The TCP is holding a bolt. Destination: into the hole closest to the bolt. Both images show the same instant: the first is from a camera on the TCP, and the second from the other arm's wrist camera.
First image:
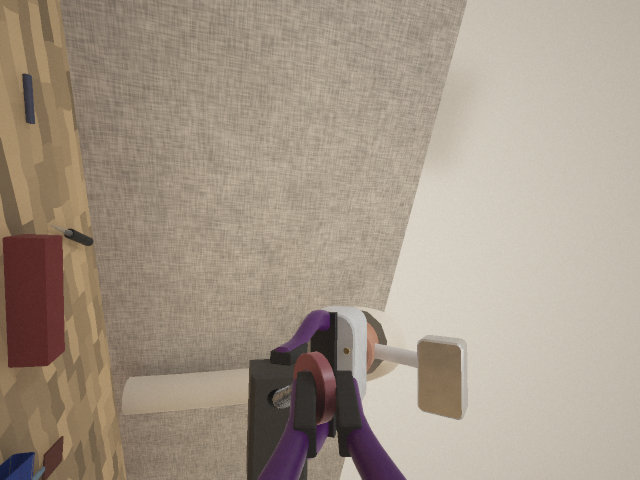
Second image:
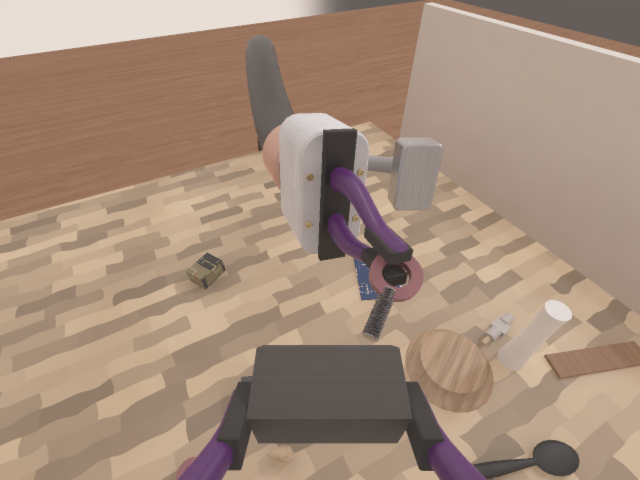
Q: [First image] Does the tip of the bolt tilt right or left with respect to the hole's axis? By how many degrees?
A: left, 23 deg

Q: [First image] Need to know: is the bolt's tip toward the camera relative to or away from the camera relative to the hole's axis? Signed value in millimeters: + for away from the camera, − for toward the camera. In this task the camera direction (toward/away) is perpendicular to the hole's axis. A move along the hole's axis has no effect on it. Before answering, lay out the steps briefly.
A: The first image: tip at (280, 399), hole at (276, 398)
The second image: tip at (369, 338), hole at (363, 361)
Let g be the gap along the axis, d the offset away from the first image's camera, and s the offset to the right in the first image
s ≈ 1.7 mm
In the first image it looks 1.0 mm out along the axis: 0.38 g + 0.93 d - 0.01 s = 1.0
In the second image it looks 9.6 mm out along the axis: 0.91 g + 0.18 d + 0.38 s = 9.6
Solving: g = 10.5 mm, d = -3.2 mm
Answer: -3.2

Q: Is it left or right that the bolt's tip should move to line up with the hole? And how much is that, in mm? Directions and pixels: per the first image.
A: left, 1.7 mm

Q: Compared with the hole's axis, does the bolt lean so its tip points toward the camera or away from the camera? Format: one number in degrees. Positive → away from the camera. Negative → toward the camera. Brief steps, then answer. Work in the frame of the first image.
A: Tip at (280, 399)
30 mm back along its center line: (309, 388)
If it were straight, that would be at (290, 431)
The difference has a component of 27.6 px toward the camera
At about 2.66 px/mm, that's 27.6 / 2.66 = 10.4 mm
Its rear end leans asin(10.4 / 30) = 20° that way, so its tip points away from the camera
Answer: 20
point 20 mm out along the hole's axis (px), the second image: (359, 320)
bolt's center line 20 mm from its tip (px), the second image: (385, 298)
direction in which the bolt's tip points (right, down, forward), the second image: [-0.45, 0.79, -0.41]
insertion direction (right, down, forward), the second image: [0.00, 0.71, -0.70]
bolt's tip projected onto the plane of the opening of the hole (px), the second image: (372, 361)
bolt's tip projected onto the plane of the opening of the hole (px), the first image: (277, 390)

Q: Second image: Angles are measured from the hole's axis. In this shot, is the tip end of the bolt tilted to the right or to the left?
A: It's tilted to the left.

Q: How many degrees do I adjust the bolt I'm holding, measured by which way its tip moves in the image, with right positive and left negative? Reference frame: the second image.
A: 29°
